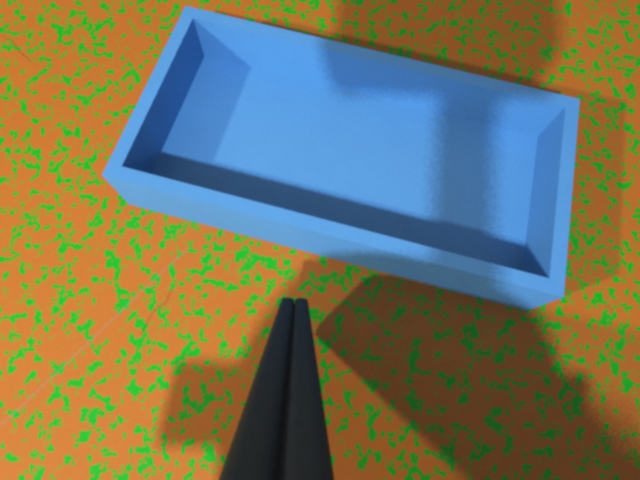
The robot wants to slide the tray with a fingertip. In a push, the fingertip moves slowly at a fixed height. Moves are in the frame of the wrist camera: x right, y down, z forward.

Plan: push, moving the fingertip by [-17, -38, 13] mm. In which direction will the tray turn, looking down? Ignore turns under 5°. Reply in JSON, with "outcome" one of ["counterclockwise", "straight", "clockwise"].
{"outcome": "clockwise"}
